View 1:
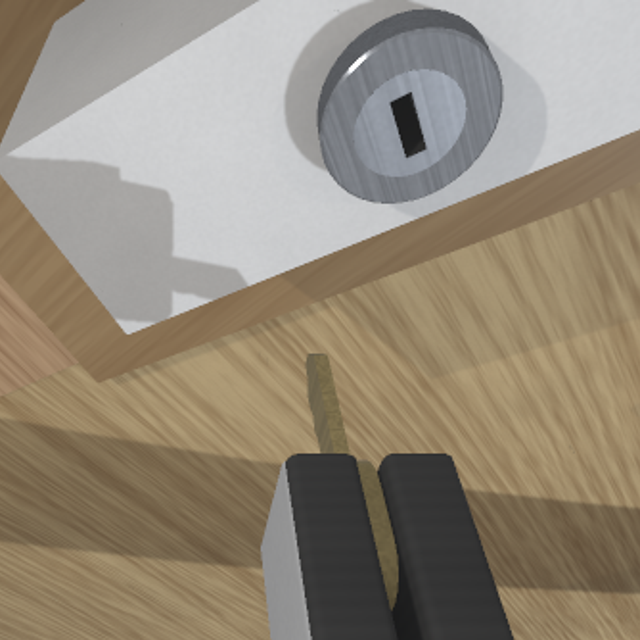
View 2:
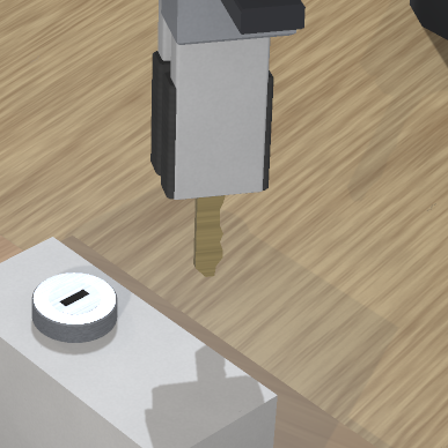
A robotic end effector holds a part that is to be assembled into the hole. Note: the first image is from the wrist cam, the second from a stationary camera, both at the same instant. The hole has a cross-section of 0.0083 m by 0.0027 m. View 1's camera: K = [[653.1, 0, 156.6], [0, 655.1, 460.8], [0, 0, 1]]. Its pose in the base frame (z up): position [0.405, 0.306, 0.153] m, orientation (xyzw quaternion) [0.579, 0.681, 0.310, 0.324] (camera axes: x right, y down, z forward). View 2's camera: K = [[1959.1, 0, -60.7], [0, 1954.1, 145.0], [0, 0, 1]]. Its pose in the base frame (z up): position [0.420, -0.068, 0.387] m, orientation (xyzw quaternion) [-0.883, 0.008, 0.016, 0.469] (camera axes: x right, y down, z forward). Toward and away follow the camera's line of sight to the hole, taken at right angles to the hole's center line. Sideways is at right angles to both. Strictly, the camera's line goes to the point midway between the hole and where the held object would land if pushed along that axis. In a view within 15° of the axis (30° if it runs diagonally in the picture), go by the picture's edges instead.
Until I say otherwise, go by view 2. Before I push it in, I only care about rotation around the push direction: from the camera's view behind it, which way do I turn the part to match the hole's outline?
Counterclockwise

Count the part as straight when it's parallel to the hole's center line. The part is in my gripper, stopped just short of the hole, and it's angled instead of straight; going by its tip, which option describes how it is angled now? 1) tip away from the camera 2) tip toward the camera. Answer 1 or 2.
2

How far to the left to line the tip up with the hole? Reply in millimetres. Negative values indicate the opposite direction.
34.7

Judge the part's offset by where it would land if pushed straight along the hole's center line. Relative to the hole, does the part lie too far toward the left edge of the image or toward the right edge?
It lies too far toward the right edge.

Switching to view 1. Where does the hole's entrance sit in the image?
[408, 126]

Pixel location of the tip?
[313, 358]

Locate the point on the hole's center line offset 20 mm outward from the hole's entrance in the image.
[434, 214]

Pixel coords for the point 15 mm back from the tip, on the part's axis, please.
[327, 429]

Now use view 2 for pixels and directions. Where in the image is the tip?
[208, 274]

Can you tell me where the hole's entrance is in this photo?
[74, 298]

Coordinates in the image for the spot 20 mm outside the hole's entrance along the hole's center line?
[74, 237]

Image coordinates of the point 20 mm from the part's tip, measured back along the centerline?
[211, 208]

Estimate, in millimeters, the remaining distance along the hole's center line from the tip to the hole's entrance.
8.4 mm

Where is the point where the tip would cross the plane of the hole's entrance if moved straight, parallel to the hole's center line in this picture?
[207, 299]

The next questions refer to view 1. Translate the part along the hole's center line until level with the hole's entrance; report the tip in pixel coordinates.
[310, 324]

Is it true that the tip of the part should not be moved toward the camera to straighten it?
Yes

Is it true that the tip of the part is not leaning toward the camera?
No
